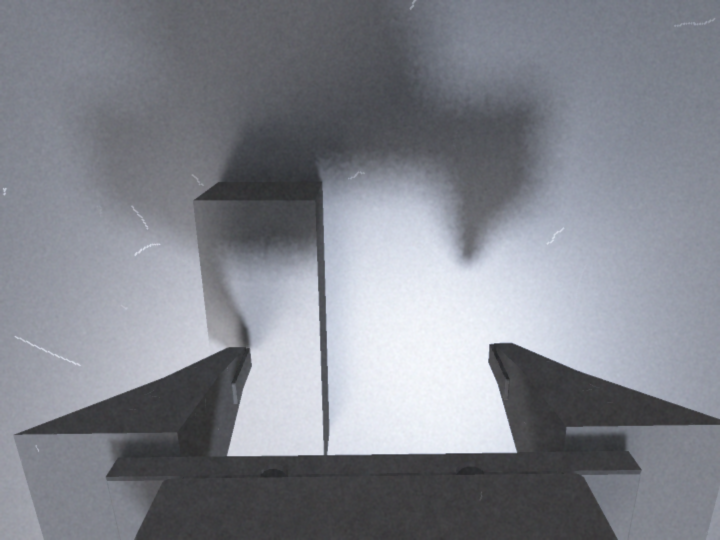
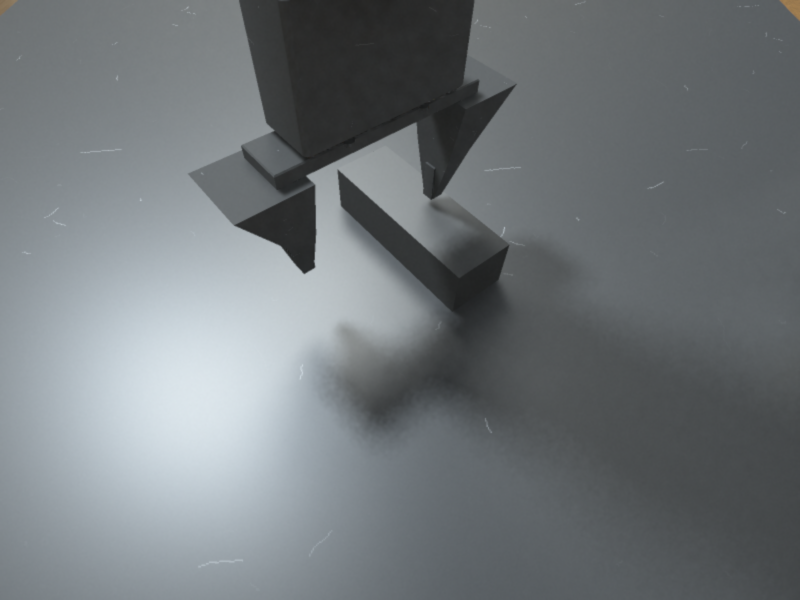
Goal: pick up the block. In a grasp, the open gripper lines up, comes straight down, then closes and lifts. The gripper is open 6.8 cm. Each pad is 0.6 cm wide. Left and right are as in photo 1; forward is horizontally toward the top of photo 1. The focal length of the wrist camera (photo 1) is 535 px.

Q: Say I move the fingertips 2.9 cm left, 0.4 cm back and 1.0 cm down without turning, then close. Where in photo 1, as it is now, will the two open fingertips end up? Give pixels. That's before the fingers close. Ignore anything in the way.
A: (164, 351) and (385, 348)

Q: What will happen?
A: It's held firmly, and lifts cleanly.

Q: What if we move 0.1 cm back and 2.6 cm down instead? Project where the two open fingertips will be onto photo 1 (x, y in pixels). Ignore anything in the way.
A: (267, 322) and (470, 318)

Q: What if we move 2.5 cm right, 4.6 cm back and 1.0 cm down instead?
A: (340, 463) and (545, 461)

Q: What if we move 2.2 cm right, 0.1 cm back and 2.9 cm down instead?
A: (334, 317) and (535, 313)

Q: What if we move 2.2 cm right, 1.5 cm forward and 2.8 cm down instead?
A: (330, 273) and (540, 269)
